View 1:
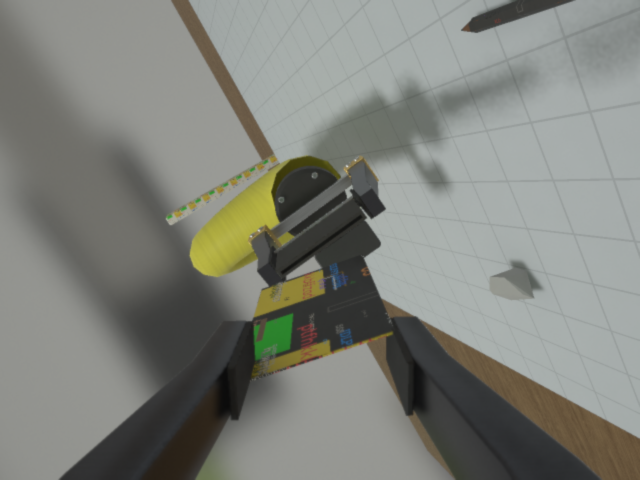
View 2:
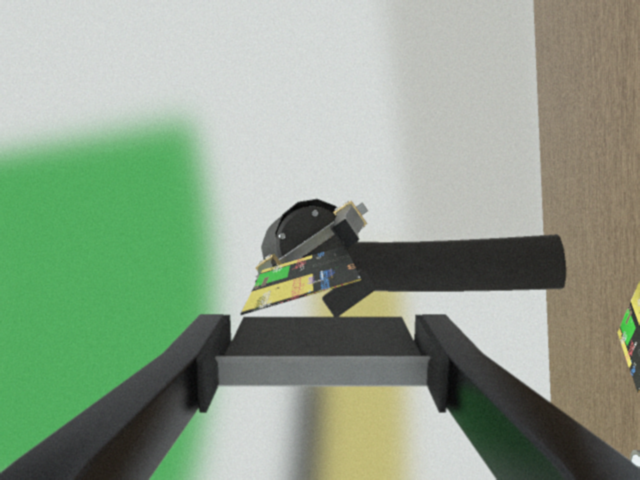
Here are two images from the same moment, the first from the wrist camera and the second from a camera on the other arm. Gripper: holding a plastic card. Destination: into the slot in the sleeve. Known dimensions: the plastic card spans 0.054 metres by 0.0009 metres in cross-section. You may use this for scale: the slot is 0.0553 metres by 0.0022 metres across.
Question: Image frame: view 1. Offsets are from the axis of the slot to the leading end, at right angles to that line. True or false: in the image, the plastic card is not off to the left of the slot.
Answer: False

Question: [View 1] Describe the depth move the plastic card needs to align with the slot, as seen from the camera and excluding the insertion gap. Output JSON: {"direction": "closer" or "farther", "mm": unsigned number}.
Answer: {"direction": "closer", "mm": 6}

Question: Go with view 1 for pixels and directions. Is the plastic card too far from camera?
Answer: Yes

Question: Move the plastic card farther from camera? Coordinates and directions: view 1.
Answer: No

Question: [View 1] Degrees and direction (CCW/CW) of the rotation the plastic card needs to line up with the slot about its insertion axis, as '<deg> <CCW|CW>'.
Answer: 16 CCW

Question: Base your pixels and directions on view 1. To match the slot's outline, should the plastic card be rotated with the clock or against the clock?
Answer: against

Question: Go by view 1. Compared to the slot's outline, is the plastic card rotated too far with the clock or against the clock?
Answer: with

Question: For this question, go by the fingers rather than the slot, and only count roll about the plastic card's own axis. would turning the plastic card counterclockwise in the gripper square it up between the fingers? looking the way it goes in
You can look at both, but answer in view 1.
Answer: no

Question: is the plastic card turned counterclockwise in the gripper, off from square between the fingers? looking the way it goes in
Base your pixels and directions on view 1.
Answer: yes

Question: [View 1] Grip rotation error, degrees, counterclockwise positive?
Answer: +18°

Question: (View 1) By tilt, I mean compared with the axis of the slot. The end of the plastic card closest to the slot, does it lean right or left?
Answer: It leans right.

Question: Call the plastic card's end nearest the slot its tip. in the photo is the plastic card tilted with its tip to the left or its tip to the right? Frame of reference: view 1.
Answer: right

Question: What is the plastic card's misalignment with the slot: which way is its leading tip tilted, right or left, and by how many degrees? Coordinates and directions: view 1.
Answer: Right, 2 degrees
